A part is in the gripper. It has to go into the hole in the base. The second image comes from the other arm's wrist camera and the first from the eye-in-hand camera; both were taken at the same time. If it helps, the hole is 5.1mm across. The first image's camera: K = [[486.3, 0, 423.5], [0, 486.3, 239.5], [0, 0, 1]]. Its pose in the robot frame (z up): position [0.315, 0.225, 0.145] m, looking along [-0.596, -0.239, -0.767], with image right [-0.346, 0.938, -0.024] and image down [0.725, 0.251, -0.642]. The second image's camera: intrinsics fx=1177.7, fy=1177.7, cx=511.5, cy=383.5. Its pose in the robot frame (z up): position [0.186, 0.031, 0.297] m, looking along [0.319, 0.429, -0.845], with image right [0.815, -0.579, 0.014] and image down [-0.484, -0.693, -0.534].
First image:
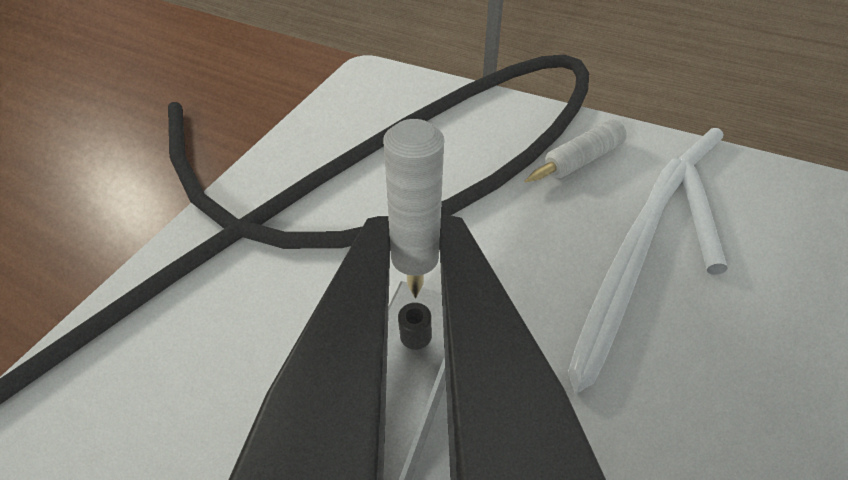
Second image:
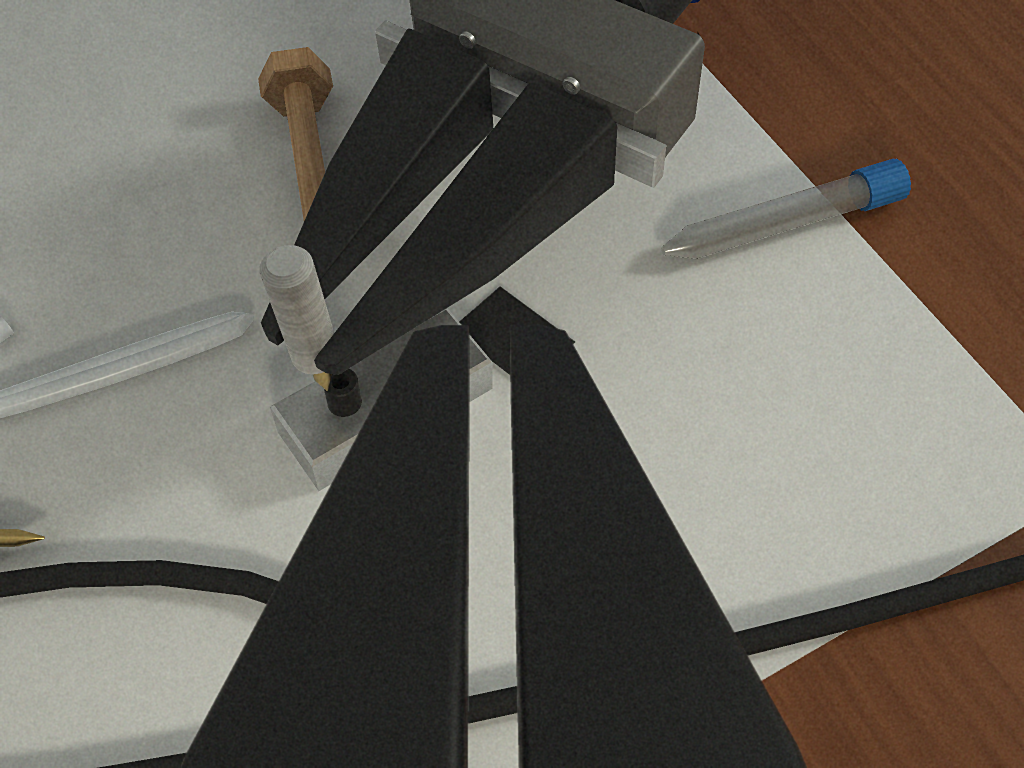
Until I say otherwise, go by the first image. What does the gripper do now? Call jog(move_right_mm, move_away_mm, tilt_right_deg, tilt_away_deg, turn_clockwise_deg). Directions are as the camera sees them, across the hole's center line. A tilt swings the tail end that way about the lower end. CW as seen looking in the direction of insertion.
jog(-0.6, -4.9, -2, -2, 0)
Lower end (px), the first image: (415, 297)
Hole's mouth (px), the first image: (414, 316)
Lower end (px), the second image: (327, 389)
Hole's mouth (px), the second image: (340, 381)
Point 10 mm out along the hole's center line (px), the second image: (336, 360)
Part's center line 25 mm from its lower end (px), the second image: (309, 338)
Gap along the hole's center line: 1.9 mm
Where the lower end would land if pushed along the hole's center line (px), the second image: (327, 393)
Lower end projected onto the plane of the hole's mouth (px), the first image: (415, 301)
